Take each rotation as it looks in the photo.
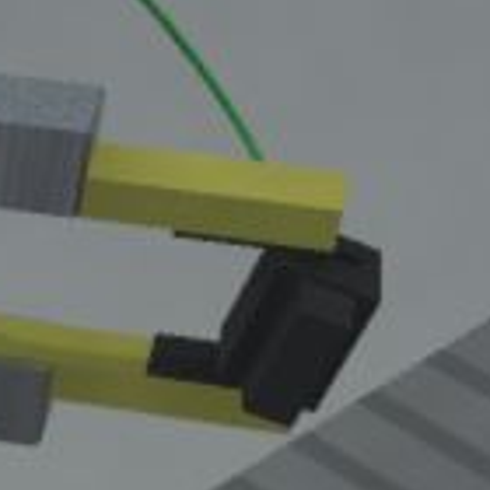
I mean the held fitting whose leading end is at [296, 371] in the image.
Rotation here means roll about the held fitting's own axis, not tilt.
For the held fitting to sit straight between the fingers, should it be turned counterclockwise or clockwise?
Counterclockwise

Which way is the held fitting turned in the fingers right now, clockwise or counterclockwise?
Clockwise
